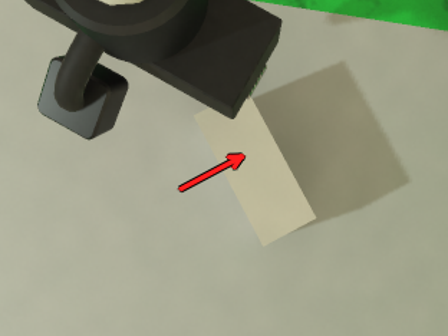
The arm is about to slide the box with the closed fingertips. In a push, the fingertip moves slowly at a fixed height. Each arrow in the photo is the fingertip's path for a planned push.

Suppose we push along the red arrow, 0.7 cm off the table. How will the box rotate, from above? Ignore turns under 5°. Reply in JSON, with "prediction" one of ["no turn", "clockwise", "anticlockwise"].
{"prediction": "clockwise"}
